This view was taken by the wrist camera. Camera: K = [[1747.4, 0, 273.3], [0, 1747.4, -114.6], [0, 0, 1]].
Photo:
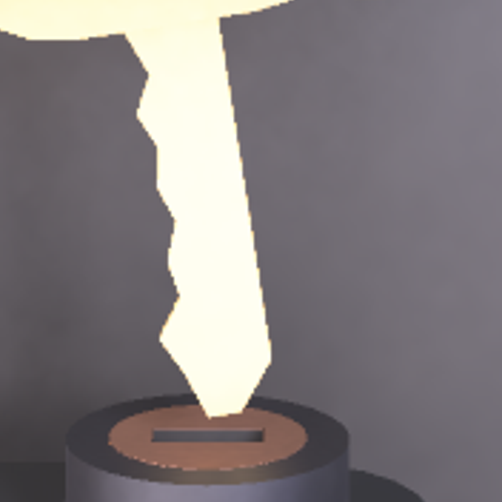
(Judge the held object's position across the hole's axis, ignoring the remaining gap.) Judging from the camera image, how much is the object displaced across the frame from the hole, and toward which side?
1.1 mm toward the right
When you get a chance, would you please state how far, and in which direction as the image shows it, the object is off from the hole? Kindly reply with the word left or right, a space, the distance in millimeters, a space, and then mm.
right 1.1 mm
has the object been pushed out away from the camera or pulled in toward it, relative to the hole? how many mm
pulled in toward the camera, 1.3 mm
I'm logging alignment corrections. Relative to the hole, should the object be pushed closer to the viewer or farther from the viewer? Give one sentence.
It should be pushed farther from the viewer.
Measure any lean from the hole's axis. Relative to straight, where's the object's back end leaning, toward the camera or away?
It's leaning away from the camera.
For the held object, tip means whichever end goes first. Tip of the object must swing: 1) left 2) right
1
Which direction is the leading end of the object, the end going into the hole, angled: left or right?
right
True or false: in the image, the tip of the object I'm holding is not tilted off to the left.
True
